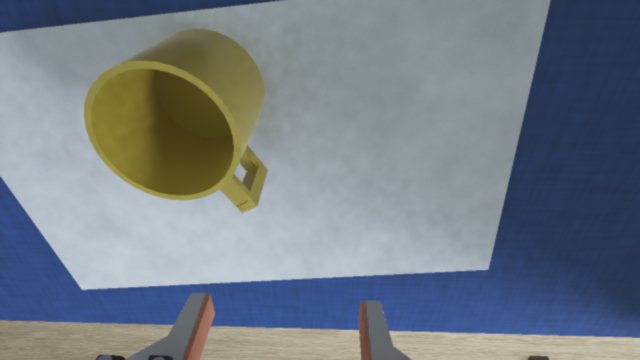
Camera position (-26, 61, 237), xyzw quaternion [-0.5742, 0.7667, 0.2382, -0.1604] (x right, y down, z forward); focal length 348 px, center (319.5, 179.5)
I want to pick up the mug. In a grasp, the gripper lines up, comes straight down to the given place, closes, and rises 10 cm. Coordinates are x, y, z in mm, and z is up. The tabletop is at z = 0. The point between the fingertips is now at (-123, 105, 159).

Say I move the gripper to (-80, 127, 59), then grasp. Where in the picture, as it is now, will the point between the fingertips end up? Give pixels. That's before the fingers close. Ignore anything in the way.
(241, 107)

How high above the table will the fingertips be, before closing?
59 mm

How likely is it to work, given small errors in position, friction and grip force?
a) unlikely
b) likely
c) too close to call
b
